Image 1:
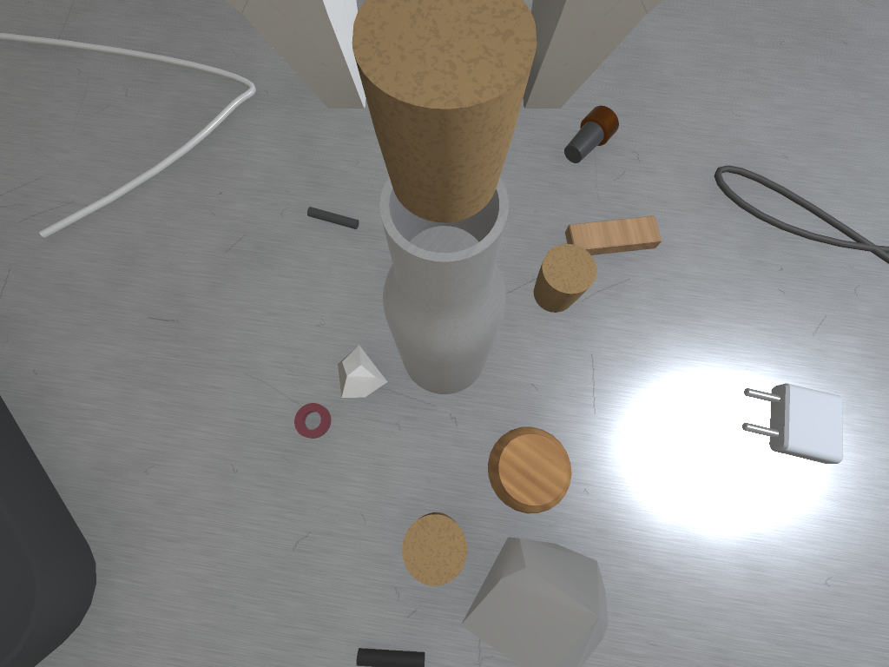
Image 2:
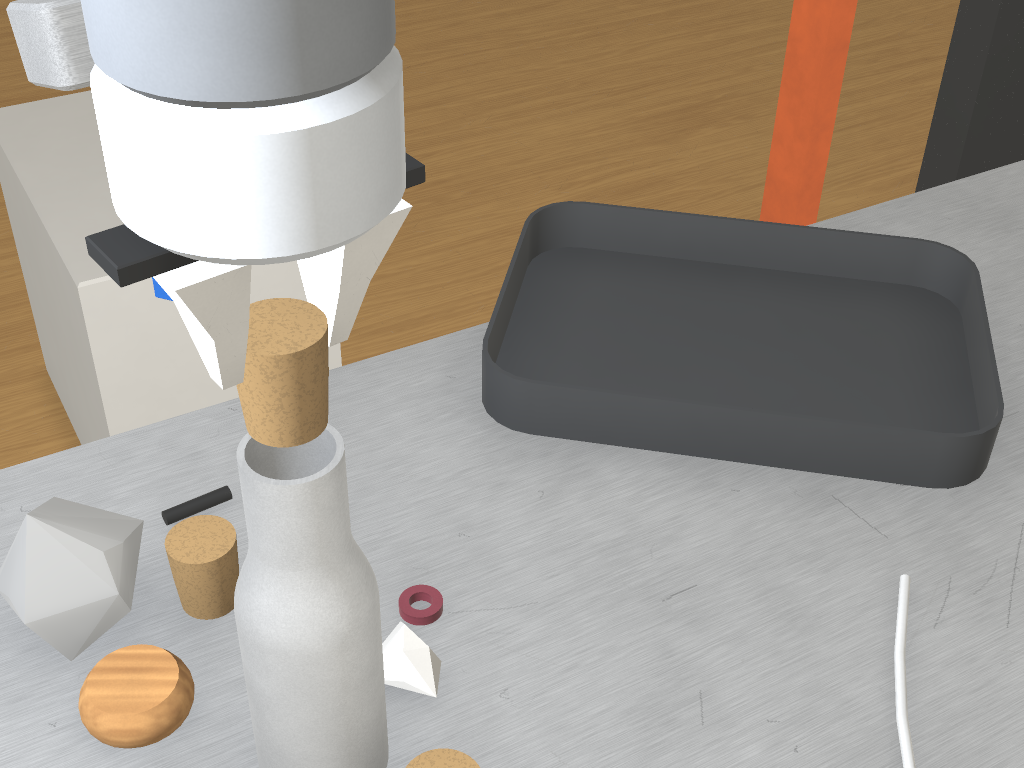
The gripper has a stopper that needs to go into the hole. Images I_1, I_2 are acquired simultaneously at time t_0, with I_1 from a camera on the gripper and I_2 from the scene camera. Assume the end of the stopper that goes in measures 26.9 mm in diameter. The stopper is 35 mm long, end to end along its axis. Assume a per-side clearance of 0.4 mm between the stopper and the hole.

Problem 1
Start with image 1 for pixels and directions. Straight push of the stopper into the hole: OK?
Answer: Yes. It's lined up and straight, so slide it straight in.
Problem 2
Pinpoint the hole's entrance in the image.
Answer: (444, 203)
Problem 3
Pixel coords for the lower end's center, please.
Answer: (444, 175)
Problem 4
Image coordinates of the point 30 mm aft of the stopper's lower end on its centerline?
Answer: (444, 60)
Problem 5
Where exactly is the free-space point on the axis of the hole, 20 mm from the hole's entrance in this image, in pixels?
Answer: (444, 148)
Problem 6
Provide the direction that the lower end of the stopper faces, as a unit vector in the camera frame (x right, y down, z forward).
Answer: [0.00, 0.29, 0.96]
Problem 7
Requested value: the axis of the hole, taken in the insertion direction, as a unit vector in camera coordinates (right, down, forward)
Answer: [0.00, 0.29, 0.96]
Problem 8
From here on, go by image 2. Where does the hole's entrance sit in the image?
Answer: (290, 449)
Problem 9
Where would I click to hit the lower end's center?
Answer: (287, 421)
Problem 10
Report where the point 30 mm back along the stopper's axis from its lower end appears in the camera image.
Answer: (278, 339)
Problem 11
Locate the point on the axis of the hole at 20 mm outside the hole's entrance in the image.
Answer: (284, 397)
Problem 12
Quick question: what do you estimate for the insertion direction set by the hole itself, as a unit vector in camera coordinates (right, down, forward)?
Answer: [-0.02, 0.79, 0.61]
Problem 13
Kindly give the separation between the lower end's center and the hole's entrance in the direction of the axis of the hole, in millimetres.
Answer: 11.1 mm
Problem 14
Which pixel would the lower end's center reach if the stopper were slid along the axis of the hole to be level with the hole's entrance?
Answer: (290, 449)
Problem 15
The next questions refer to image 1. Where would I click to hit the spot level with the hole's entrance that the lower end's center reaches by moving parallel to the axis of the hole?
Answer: (444, 203)
